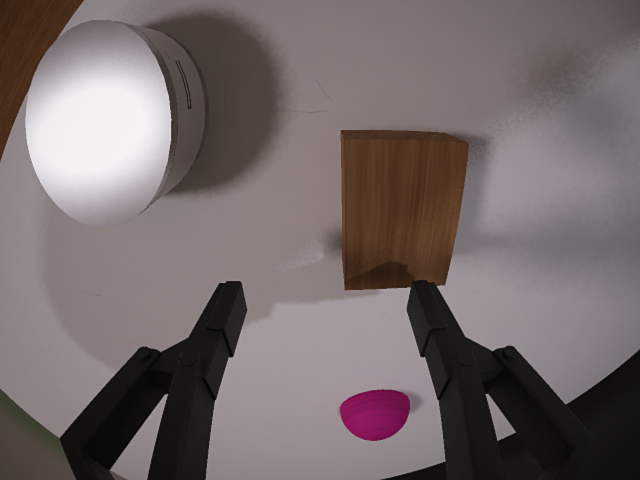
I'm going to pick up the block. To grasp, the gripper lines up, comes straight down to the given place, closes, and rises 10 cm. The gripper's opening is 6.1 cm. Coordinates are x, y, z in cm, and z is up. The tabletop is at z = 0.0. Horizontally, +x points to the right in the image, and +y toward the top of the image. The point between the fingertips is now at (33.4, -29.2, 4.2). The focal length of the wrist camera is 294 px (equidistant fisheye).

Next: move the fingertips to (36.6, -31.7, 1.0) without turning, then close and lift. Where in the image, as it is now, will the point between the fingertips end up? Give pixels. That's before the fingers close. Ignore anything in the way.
(389, 292)

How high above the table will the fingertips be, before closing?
1.0 cm

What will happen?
The fingers miss it, and close on air.
